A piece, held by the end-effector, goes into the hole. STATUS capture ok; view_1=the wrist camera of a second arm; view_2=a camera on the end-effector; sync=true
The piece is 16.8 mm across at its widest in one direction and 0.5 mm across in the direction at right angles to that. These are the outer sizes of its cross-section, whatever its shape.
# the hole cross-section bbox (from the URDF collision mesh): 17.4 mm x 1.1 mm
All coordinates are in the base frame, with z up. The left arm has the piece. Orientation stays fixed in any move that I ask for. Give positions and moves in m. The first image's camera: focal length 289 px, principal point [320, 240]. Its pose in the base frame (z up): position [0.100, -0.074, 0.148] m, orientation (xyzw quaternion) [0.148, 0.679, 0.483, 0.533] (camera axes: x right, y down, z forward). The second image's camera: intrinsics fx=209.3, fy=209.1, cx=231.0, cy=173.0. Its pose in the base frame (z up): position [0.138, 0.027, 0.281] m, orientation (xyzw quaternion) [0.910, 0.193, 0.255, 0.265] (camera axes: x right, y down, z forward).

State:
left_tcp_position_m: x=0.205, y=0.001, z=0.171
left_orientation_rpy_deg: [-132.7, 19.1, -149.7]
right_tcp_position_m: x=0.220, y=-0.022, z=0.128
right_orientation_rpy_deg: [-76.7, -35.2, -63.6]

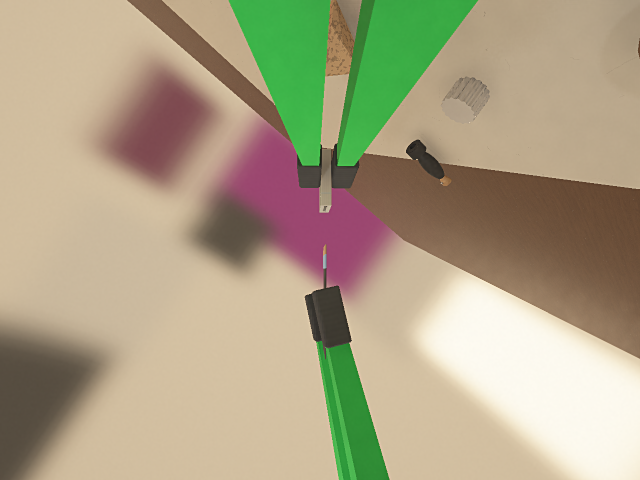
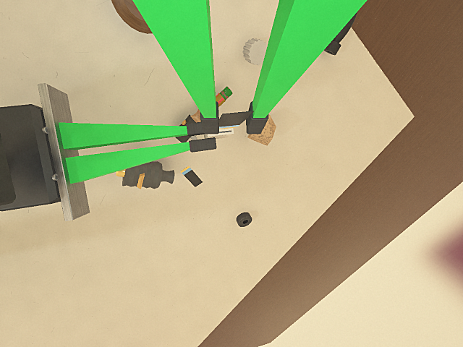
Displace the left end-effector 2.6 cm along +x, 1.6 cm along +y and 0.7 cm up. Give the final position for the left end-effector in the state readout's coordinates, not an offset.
x=0.231, y=0.017, z=0.178
